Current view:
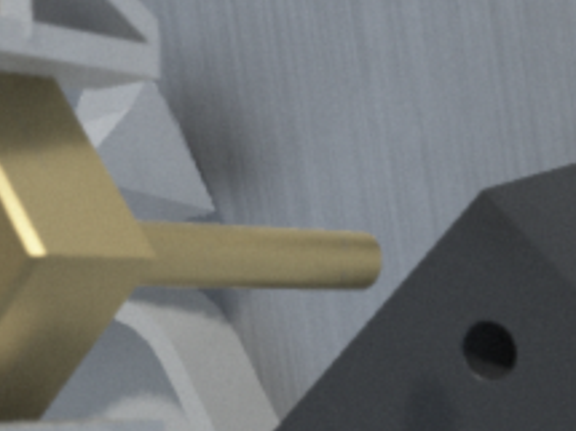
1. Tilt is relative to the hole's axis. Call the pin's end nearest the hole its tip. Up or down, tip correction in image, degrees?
Up 14.1°
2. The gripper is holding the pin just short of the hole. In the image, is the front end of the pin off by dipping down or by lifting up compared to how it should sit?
down
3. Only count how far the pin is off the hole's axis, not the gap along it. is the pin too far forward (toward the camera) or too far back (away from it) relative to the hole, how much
too far back, 1 mm
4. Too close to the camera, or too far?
Too far.
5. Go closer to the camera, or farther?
Closer.
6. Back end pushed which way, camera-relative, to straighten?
Toward the camera.
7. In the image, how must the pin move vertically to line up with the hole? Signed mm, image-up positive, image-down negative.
-10 mm
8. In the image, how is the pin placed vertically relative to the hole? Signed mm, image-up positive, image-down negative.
+10 mm
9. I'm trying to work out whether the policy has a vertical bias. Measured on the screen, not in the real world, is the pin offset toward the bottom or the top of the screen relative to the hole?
Top
